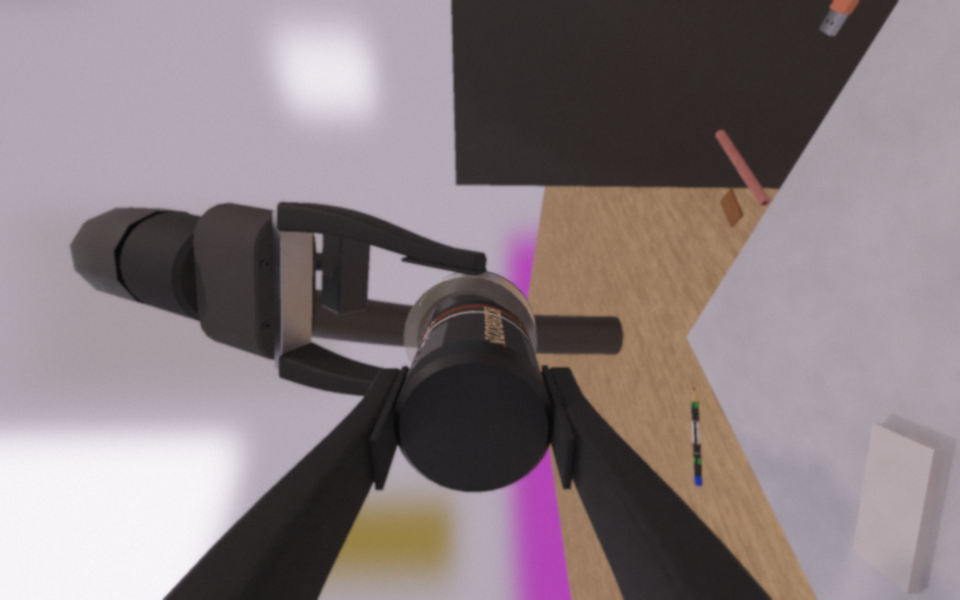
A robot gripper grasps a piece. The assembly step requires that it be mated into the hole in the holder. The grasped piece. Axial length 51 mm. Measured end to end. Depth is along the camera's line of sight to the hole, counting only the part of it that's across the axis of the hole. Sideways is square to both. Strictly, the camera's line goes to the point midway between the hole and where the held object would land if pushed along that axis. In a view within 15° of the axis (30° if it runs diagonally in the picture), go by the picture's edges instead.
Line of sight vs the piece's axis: 23.6°
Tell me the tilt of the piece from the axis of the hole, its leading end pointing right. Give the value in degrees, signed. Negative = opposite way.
-6.8
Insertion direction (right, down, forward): [0.10, -0.20, 0.97]
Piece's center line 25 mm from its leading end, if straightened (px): (467, 377)
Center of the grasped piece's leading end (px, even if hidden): (476, 351)
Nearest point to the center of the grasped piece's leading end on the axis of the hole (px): (461, 361)
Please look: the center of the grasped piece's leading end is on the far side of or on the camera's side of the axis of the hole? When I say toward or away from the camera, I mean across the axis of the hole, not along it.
Camera's side
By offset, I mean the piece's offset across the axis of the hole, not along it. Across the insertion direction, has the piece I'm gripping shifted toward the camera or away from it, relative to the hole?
It has shifted toward the camera.
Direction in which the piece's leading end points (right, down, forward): [0.00, -0.28, 0.96]
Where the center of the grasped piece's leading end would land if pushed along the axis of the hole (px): (482, 334)
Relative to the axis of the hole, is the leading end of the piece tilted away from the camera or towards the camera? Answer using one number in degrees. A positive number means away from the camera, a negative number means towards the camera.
-2.0
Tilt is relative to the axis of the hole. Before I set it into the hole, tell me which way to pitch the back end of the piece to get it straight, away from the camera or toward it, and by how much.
Toward the camera by 2.0°
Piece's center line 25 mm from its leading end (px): (475, 382)
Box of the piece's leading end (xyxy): [426, 303, 525, 395]
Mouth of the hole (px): (469, 343)
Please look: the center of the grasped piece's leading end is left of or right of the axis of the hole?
Right
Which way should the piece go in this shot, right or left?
It should go left.
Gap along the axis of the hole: 22.9 mm
